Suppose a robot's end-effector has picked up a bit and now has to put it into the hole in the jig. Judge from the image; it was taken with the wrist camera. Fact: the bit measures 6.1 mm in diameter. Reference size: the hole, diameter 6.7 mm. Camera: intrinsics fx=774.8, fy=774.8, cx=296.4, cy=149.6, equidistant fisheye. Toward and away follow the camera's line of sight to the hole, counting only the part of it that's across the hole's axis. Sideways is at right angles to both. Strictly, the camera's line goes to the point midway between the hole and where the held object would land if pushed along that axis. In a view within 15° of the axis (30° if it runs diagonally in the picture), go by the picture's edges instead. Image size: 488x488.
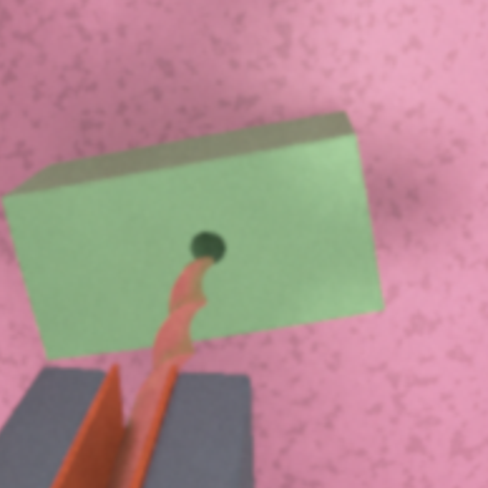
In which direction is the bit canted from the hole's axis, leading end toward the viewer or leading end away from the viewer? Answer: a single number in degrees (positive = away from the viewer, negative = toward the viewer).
-6
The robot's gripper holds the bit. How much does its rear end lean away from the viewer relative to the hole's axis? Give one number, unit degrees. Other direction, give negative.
6
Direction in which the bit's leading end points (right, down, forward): [0.01, -0.29, 0.96]
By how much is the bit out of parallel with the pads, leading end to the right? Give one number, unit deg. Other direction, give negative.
0
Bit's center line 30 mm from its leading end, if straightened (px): [172, 339]
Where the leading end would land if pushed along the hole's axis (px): [204, 247]
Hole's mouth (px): [208, 248]
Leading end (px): [198, 266]
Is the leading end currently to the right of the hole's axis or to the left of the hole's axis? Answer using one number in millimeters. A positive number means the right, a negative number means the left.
-0.6
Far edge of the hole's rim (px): [202, 264]
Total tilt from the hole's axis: 6°
